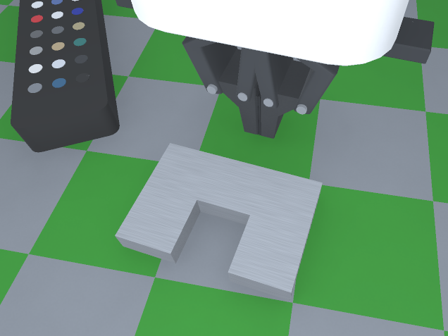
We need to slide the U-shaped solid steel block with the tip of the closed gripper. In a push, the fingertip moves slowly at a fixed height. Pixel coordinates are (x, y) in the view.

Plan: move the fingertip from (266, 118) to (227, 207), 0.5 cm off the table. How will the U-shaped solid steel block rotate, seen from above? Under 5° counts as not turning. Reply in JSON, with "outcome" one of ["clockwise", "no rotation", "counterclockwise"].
{"outcome": "no rotation"}
